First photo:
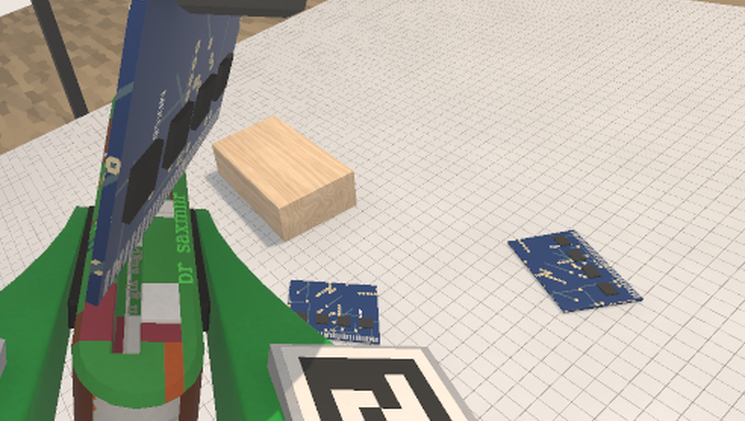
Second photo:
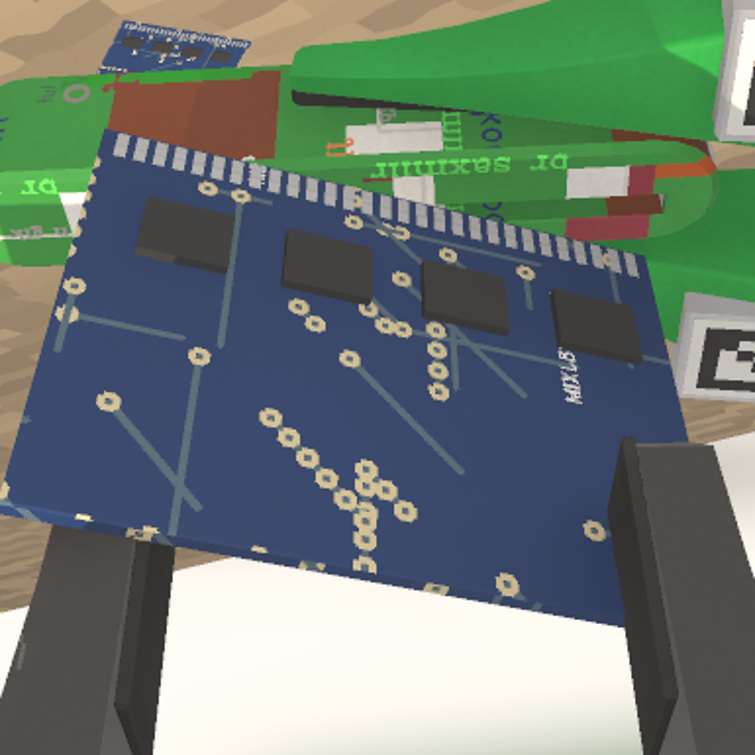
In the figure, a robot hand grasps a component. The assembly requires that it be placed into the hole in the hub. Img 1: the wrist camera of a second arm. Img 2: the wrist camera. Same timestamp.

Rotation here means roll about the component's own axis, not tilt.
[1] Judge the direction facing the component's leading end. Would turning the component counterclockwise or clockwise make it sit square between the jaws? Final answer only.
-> Clockwise
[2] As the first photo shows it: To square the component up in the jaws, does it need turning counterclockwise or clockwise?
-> Counterclockwise
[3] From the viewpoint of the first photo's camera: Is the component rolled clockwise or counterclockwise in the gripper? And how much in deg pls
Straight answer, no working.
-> 18 degrees clockwise
